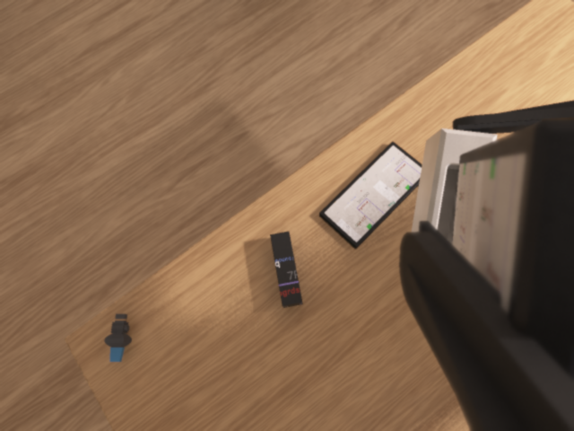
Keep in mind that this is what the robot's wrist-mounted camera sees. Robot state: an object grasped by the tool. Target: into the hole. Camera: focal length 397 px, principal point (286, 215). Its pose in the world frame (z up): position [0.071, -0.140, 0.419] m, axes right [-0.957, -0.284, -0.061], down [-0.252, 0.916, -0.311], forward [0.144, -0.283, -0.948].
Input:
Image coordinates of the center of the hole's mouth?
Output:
(449, 223)
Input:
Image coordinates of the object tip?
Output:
(464, 219)
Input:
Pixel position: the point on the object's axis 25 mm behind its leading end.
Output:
(471, 227)
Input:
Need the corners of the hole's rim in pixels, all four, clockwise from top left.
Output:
(448, 163), (470, 166), (450, 282), (429, 279)
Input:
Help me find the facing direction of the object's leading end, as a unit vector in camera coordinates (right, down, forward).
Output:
[0.32, -0.11, 0.94]
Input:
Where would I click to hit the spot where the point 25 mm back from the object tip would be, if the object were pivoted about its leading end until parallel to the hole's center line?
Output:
(484, 223)
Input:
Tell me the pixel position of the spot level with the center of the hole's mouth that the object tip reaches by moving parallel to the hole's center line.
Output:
(450, 217)
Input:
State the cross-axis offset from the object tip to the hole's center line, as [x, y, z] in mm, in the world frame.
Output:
[-0.1, 2.9, -1.1]
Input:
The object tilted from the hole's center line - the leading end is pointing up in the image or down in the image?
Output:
Up
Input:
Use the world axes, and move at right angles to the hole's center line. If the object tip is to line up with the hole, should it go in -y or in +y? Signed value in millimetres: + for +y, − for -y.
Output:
2.9
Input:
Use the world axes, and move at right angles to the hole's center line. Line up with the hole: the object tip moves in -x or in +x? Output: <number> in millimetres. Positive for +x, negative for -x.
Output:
-0.1
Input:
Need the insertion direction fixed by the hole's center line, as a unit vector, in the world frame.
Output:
[0.00, -0.36, -0.93]
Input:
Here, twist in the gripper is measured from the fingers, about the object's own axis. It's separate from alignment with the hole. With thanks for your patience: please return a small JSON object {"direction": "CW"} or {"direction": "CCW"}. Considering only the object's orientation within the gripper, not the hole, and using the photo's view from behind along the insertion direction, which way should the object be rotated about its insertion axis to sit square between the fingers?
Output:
{"direction": "CCW"}
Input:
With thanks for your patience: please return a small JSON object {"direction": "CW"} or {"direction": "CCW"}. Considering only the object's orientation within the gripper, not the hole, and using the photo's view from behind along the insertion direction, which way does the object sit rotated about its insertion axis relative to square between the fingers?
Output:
{"direction": "CW"}
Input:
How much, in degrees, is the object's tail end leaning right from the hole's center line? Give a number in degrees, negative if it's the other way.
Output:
-10
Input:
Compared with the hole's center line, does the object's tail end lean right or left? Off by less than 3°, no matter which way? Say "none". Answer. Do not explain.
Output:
Left
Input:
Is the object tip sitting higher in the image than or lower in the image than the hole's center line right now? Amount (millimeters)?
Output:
3.0 mm higher
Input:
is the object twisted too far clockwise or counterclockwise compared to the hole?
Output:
counterclockwise
